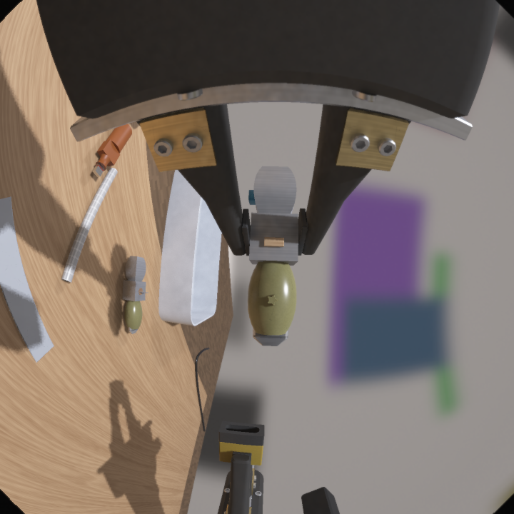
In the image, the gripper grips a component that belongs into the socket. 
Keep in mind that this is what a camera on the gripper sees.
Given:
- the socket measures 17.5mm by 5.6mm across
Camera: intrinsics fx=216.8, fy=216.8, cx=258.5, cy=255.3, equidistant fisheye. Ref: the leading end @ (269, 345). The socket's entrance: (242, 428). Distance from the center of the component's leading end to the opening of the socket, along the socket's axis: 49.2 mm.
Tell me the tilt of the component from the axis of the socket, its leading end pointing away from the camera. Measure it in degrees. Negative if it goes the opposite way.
0

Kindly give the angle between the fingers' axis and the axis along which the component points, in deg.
68

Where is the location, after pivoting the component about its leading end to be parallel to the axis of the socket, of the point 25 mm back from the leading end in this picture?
(273, 290)

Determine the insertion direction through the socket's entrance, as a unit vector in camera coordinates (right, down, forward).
[-0.06, 0.99, -0.14]

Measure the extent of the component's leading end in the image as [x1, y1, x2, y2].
[261, 344, 278, 346]

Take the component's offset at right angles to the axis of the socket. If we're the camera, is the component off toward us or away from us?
toward us

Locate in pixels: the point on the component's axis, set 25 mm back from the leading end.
(272, 290)

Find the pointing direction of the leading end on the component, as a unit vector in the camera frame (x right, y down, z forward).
[-0.04, 0.99, -0.15]
